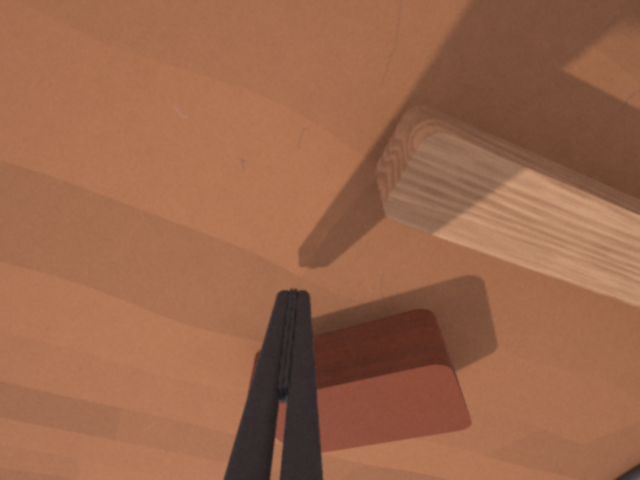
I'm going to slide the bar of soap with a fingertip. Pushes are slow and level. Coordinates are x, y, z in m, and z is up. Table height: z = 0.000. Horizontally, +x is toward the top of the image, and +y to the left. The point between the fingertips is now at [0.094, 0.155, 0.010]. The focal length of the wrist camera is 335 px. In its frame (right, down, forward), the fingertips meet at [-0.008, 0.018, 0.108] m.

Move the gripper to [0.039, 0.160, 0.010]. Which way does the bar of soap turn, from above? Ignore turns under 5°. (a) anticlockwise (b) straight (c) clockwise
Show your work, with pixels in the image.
The push goes from [294, 296] to [289, 387].
In the image, it goes mostly down.
The center of mass is at [357, 389]. Projected to the push's height, it's at [357, 384].
The push's line passes left of the center of mass.
Pushing down, left of the center of mass, turns it counterclockwise.
Answer: a
